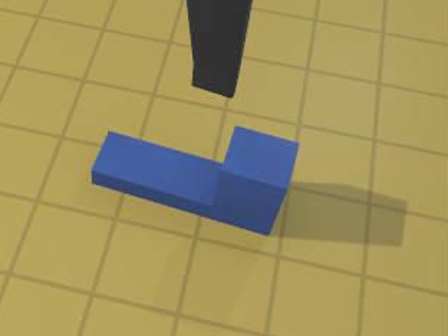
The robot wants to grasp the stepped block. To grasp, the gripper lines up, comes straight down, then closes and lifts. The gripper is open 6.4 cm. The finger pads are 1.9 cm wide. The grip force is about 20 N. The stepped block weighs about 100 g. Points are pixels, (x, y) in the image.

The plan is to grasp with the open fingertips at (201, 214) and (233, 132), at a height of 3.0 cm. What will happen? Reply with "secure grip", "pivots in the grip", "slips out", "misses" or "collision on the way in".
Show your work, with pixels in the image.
Way in: clear.
The fingers overlap it by 2.8 cm from their tips.
Width at the pads: 3.2 cm
Once gripped, the pads press on it head-on.
Weight: about 100 g
Center of mass: (216, 179), 0.4 cm horizontally from the middle of where it's gripped
The pads can hold that.
Answer: secure grip
